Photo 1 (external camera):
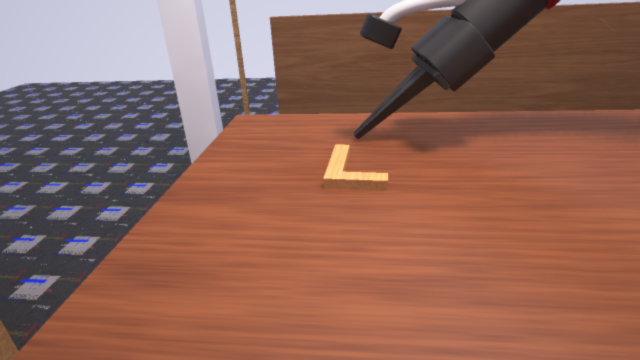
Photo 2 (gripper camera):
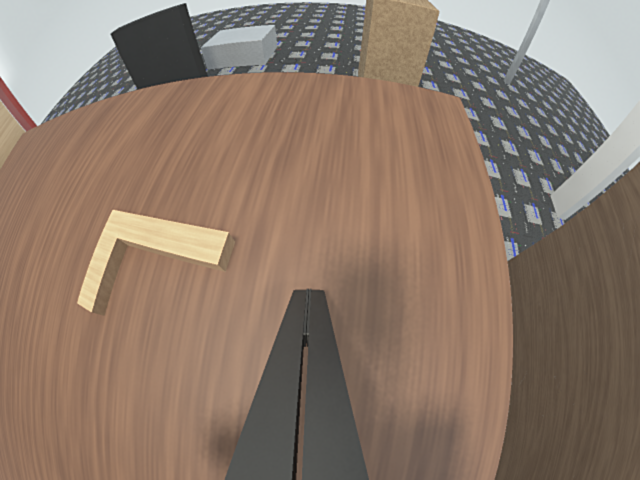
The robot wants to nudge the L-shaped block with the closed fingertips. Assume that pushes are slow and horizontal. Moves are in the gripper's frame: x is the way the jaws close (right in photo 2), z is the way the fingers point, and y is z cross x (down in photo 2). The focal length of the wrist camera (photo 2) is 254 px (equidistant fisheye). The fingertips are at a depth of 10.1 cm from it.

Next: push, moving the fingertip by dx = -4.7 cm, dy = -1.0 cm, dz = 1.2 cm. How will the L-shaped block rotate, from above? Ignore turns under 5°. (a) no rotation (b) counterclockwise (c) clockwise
a
